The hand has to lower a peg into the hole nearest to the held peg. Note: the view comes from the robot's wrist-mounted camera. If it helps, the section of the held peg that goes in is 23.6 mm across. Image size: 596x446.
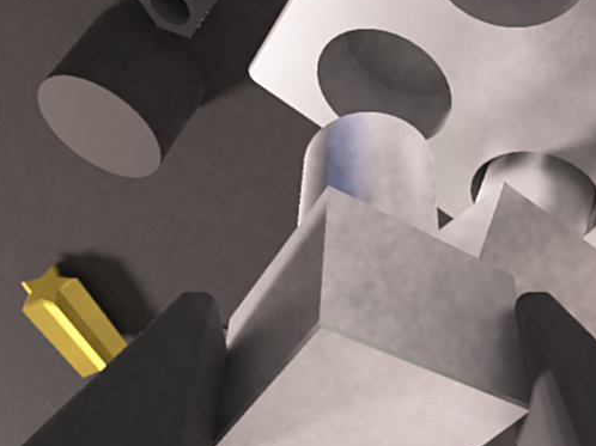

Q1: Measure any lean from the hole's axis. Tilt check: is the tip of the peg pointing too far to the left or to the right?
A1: left

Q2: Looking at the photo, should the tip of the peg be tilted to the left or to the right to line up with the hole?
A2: To the right.

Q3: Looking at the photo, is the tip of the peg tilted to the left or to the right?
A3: To the left.

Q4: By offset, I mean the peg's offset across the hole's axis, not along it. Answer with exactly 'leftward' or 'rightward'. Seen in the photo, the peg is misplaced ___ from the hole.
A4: rightward

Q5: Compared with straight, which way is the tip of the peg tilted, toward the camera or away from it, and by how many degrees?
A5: Away from the camera, 16°

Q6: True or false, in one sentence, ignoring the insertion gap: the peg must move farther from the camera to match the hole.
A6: True, it must move farther from the camera.

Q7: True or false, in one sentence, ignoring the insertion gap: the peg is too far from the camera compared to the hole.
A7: False, it is not too far from the camera.

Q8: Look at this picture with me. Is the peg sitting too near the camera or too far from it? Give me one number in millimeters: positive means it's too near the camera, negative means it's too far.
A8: +2 mm
